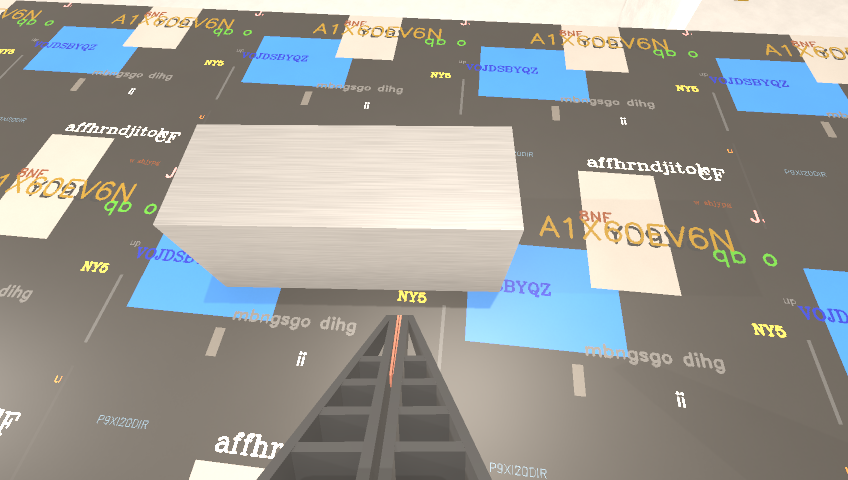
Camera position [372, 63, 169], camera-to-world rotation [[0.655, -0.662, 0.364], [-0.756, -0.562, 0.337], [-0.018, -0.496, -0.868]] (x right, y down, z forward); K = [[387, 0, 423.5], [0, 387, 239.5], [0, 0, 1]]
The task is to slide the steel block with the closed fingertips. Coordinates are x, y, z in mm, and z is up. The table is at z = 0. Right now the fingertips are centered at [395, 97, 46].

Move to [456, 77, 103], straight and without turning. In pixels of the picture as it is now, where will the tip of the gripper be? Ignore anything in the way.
[612, 110]

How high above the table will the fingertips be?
103 mm

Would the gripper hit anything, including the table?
No

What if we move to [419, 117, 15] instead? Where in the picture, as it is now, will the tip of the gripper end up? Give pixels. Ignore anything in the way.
[408, 272]
